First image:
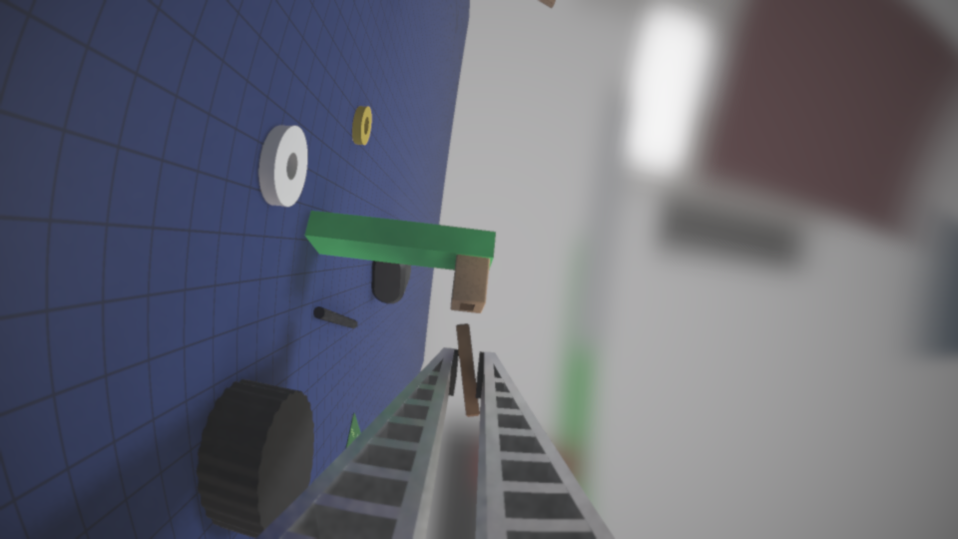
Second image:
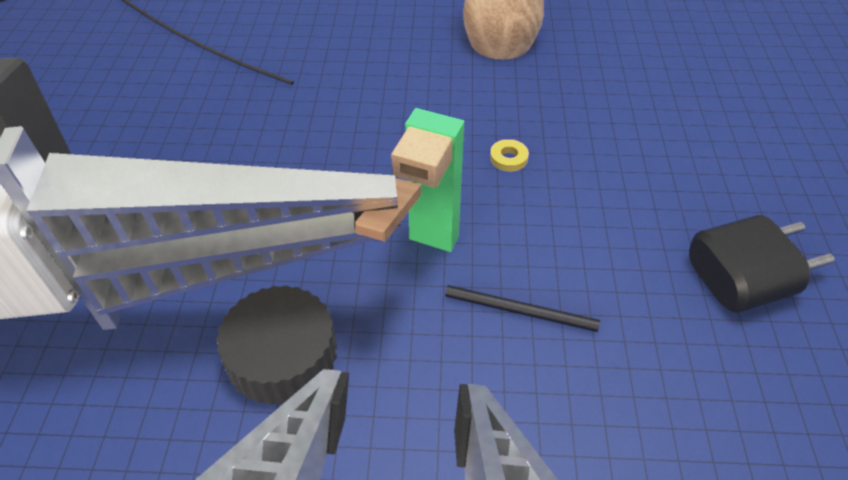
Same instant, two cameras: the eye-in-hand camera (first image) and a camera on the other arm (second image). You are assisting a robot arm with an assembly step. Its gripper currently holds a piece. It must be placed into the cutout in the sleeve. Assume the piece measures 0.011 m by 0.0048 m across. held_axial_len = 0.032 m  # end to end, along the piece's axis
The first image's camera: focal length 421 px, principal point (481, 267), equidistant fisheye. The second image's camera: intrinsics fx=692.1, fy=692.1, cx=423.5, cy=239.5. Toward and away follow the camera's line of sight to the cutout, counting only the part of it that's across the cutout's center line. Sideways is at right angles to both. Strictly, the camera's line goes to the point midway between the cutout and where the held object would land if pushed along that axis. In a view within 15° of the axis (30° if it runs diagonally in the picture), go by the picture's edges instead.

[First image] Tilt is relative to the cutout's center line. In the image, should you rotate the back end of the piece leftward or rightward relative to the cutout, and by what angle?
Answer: Leftward, 12°
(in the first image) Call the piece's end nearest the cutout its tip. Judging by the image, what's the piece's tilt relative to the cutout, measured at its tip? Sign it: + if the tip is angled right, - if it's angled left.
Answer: -12°
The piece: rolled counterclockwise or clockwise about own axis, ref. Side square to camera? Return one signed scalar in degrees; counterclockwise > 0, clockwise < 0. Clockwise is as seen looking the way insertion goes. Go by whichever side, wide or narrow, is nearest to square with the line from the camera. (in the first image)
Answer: -1
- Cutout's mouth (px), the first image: (467, 307)
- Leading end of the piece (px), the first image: (462, 326)
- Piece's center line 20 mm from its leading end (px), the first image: (468, 382)
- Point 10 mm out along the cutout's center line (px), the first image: (464, 334)
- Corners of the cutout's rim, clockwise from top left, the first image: (460, 302), (475, 304), (473, 311), (459, 309)
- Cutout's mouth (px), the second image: (413, 171)
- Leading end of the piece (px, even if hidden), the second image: (408, 185)
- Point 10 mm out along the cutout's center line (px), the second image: (403, 189)
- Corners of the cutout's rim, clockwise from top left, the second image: (399, 162), (427, 170), (427, 180), (400, 172)
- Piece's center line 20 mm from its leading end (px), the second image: (384, 214)
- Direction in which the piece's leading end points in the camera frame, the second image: [0.39, -0.55, 0.74]
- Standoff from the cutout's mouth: 7.0 mm
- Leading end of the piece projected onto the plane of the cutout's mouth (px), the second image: (415, 173)
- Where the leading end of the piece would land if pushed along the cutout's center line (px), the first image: (464, 307)
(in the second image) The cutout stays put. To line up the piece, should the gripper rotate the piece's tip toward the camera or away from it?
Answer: Rotate the tip 11° toward the camera.
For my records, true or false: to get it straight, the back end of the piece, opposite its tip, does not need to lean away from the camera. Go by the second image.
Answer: False
